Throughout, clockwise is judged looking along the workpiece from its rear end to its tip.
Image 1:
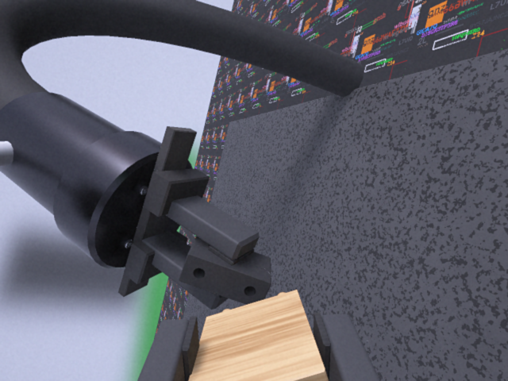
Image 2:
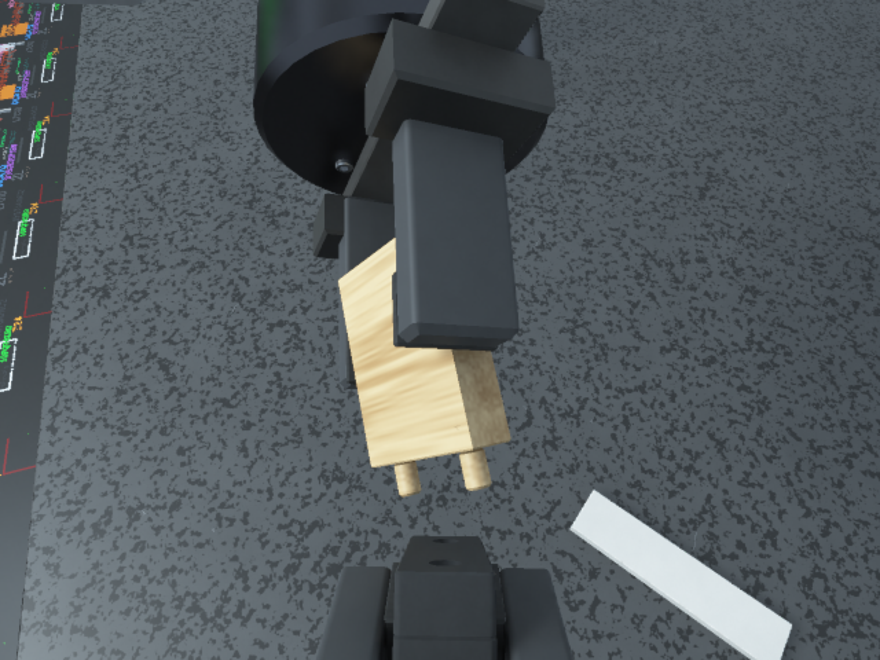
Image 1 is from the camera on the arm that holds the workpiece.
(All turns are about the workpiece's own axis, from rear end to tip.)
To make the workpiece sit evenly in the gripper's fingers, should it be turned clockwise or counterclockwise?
clockwise
